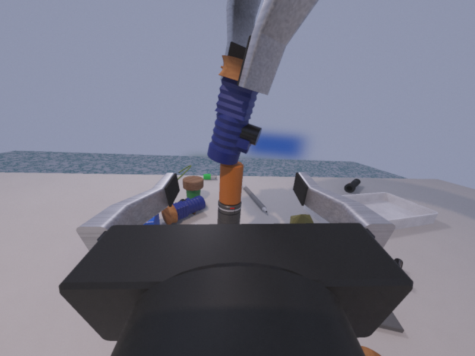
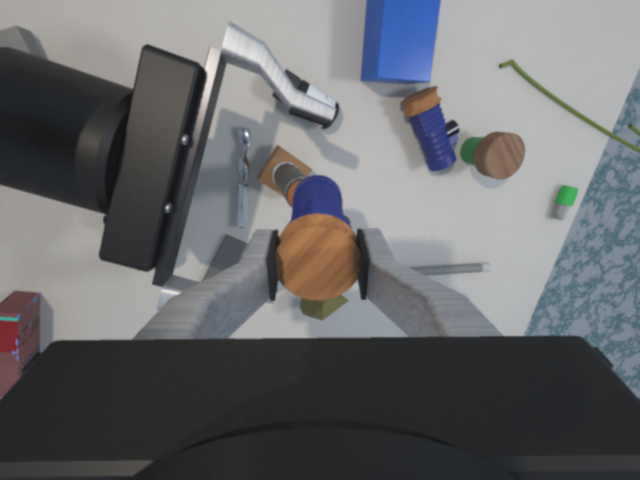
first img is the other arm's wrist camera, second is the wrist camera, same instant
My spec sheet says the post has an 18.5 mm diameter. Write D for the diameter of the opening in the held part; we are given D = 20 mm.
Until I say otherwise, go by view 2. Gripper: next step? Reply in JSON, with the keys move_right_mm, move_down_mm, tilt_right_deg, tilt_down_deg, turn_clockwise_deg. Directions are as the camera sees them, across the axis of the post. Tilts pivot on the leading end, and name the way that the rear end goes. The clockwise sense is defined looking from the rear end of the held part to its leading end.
{"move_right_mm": -0.4, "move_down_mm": 7.7, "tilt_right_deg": 13, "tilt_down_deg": -8, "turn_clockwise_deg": 0}
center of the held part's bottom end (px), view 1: (222, 157)
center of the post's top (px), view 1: (232, 162)
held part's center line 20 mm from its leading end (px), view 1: (229, 132)
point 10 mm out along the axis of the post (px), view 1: (232, 150)
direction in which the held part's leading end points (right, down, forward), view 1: [-0.27, 0.84, 0.46]
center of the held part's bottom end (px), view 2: (317, 197)
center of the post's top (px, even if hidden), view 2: (314, 210)
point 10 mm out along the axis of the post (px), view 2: (319, 216)
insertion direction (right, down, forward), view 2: [-0.23, -0.34, 0.91]
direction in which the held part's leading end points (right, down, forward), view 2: [-0.01, -0.48, 0.87]
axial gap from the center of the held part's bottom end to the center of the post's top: 4 mm
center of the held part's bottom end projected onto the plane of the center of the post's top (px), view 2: (315, 195)
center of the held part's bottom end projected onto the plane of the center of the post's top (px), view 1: (222, 163)
